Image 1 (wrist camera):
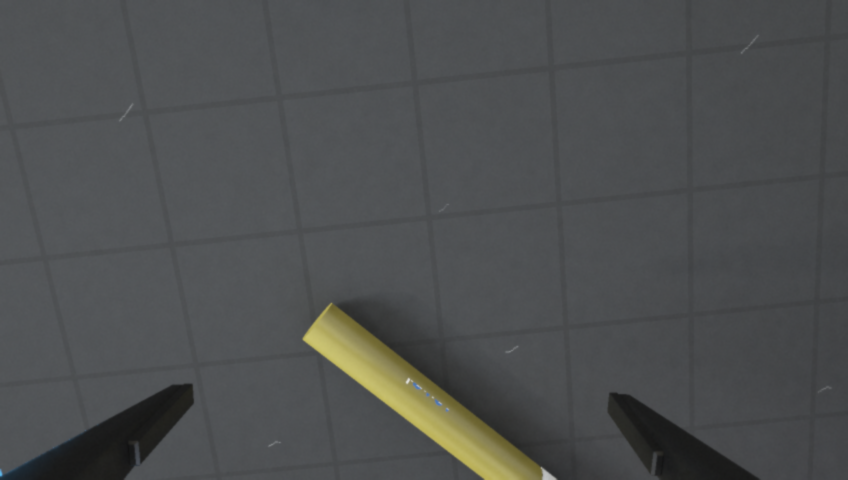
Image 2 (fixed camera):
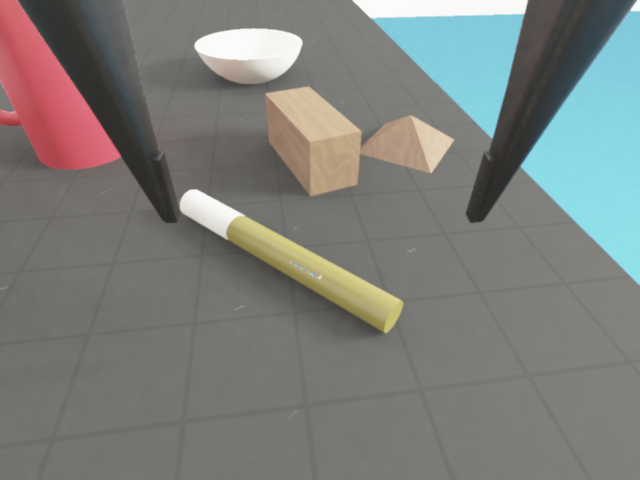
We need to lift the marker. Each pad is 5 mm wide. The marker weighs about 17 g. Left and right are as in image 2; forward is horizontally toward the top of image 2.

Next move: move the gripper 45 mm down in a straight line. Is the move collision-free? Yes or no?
Yes
